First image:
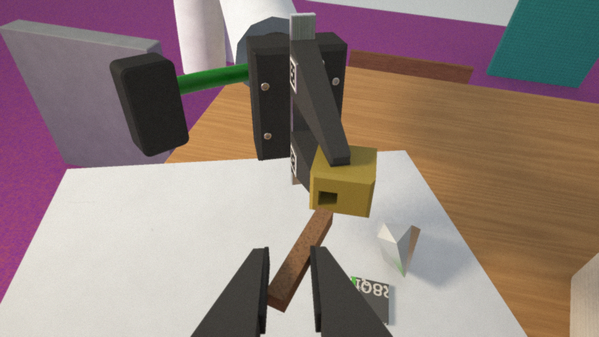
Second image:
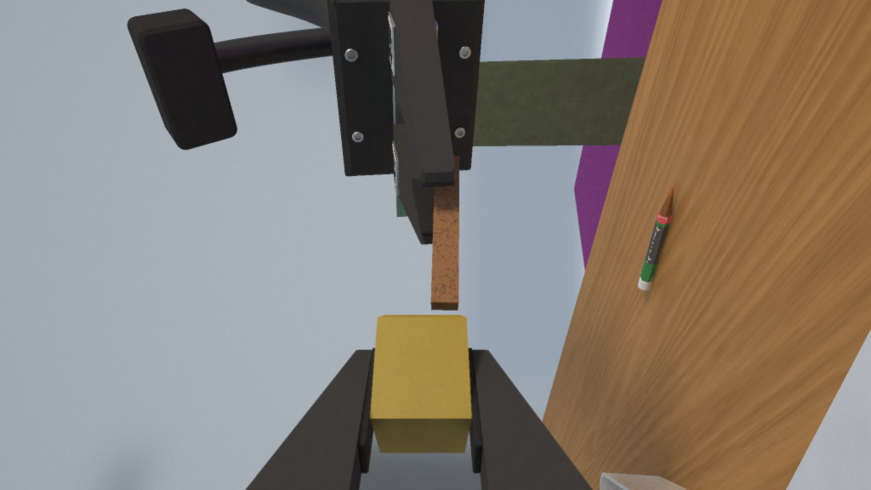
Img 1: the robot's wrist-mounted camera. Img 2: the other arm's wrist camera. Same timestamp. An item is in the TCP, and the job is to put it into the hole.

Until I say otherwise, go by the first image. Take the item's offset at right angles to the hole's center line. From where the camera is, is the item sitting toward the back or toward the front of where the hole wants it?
back
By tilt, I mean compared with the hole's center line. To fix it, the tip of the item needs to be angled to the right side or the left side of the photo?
It needs to be angled to the left side.
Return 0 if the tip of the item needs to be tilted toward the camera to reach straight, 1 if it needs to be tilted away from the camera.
1
